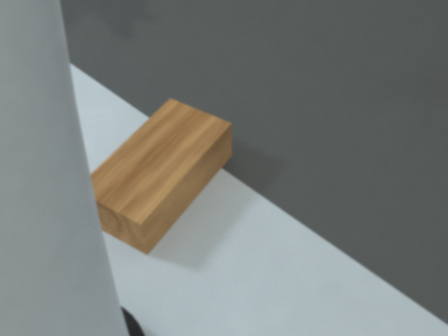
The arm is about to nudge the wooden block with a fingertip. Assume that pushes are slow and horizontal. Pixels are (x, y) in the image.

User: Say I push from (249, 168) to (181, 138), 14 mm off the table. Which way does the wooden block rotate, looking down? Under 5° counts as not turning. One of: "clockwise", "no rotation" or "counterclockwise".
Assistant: counterclockwise
